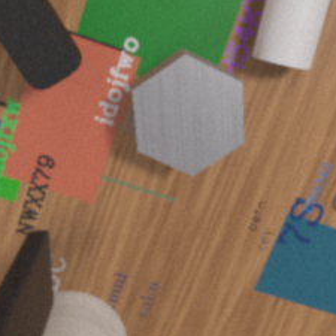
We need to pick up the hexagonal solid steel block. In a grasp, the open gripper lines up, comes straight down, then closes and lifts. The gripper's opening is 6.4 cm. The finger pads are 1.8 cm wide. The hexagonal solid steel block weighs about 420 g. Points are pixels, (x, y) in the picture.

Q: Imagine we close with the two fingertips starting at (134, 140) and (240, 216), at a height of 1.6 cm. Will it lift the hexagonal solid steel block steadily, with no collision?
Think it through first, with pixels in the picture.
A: Way in: a finger hits the hexagonal solid steel block at (136, 139).
Answer: No.
